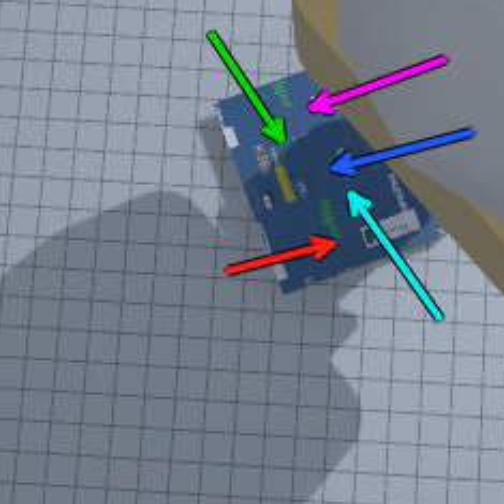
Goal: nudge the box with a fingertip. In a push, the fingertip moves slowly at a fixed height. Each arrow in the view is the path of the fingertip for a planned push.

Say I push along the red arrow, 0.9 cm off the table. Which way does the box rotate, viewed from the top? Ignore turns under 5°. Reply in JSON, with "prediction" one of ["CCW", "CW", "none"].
{"prediction": "CCW"}
